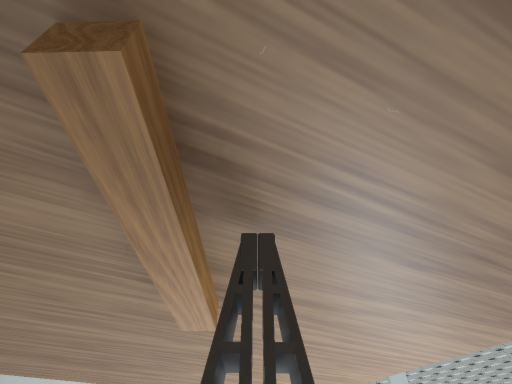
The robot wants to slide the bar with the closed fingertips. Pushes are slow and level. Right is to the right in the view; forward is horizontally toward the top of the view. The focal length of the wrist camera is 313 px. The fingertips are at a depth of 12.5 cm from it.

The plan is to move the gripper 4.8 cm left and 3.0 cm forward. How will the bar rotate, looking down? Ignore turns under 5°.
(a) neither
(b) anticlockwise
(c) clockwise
b

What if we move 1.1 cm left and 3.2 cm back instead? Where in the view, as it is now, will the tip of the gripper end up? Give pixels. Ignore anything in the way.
(233, 280)

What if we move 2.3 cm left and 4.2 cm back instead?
(211, 289)
